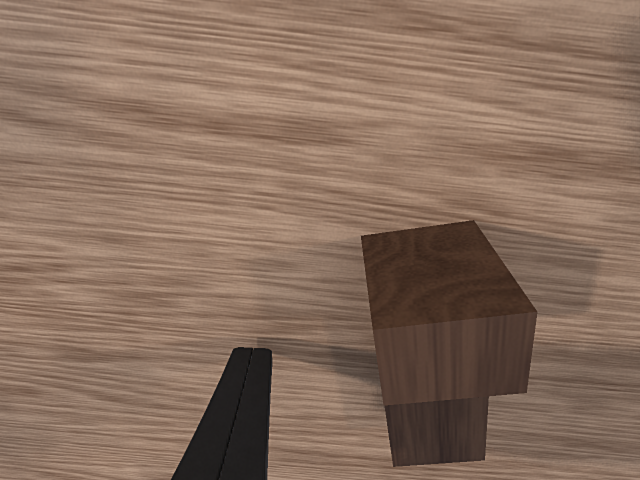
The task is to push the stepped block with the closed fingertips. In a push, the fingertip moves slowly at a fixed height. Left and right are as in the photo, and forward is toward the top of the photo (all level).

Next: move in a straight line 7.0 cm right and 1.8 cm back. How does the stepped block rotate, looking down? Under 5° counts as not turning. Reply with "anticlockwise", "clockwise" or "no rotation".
anticlockwise
